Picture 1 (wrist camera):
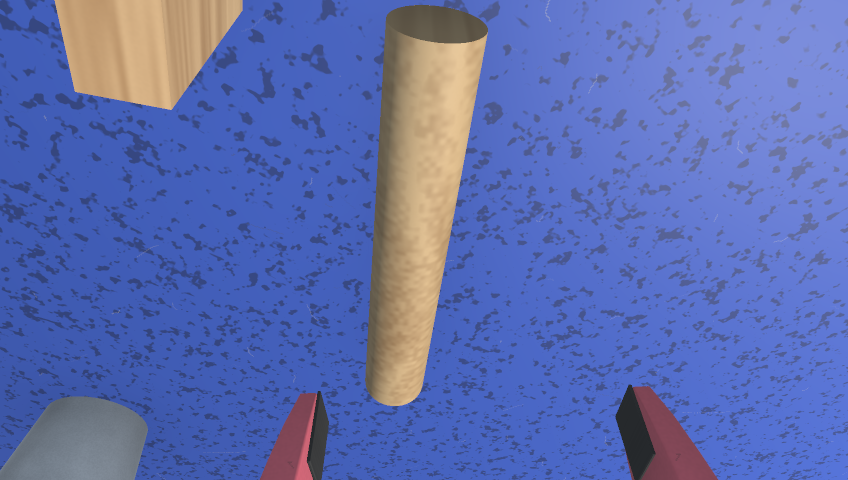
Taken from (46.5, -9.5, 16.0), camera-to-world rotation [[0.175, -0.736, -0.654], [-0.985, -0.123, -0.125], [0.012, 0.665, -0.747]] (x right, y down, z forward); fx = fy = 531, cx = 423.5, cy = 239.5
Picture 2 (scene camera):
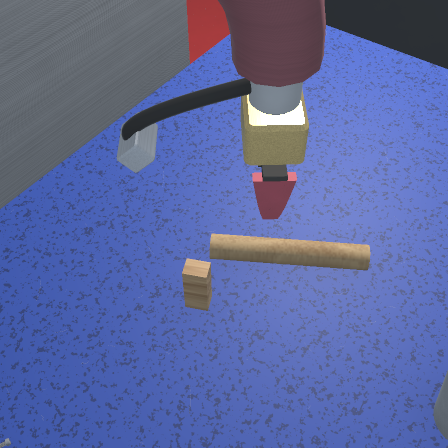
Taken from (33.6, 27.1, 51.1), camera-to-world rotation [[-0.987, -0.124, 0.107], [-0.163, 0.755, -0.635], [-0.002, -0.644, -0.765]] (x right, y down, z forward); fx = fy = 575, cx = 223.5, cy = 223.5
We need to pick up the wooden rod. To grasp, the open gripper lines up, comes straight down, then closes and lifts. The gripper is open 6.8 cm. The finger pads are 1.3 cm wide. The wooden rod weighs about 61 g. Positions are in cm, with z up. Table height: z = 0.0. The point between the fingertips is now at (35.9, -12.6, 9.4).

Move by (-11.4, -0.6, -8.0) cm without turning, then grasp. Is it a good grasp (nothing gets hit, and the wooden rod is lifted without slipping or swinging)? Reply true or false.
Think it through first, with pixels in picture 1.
Open fingertips: (345, 383) and (486, 380)
Their height above the table: 1.4 cm
Way in: clear.
The fingers overlap it by 1.4 cm from their tips.
Width at the pads: 2.7 cm
Once gripped, the pads press on it head-on.
Weight: about 61 g
Center of mass: (409, 251), 8.4 cm horizontally from the middle of where it's gripped
The pads can hold that.
Answer: true

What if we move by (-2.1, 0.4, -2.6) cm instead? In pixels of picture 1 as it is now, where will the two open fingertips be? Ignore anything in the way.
(318, 364) and (553, 359)

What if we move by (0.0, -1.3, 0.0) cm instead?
(380, 411) and (673, 405)

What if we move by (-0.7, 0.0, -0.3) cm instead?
(325, 410) and (605, 405)
